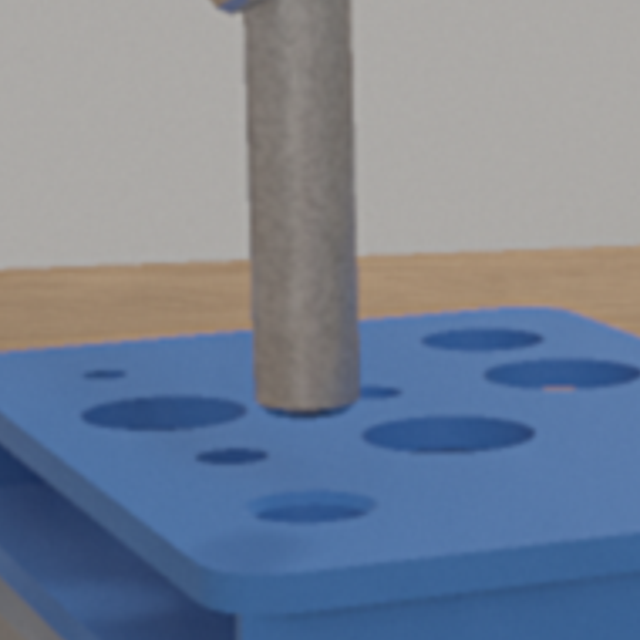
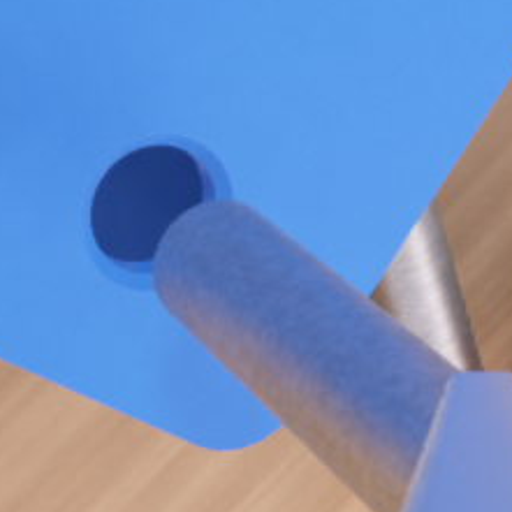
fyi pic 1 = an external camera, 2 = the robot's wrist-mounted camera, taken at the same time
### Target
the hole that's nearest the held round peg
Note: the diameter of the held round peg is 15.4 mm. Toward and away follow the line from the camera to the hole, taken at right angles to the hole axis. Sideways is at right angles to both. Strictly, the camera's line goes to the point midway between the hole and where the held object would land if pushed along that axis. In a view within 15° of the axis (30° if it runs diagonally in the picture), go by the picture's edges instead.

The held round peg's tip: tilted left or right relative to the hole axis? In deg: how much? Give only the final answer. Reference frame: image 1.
0 degrees
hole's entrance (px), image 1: (310, 506)
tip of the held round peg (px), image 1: (307, 410)
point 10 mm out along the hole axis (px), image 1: (308, 438)
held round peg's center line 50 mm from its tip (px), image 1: (298, 64)
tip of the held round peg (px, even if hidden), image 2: (208, 258)
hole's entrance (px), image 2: (159, 215)
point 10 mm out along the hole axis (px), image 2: (193, 245)
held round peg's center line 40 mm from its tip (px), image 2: (382, 410)
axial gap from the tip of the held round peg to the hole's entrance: 14 mm
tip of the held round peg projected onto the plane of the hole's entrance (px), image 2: (159, 215)
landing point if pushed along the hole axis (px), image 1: (310, 506)

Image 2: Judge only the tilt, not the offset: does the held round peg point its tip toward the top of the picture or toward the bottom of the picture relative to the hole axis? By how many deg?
0 degrees
